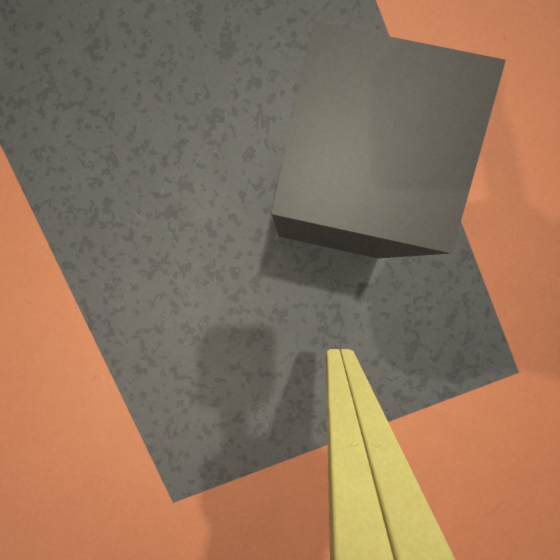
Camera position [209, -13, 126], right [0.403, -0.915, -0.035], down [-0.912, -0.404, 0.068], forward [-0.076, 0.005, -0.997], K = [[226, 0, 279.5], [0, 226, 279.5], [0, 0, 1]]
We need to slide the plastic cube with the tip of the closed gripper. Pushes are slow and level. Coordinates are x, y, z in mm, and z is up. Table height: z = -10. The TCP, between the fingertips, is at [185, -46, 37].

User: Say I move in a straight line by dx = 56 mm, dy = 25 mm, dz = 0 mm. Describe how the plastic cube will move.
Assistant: It slides, and turns clockwise by about 5° (seen from above).

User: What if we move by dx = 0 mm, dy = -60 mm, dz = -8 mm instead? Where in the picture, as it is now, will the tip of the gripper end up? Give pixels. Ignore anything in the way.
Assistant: [460, 402]

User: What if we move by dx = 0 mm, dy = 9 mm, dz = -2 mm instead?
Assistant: [317, 342]

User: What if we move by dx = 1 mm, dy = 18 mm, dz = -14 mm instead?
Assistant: [296, 323]
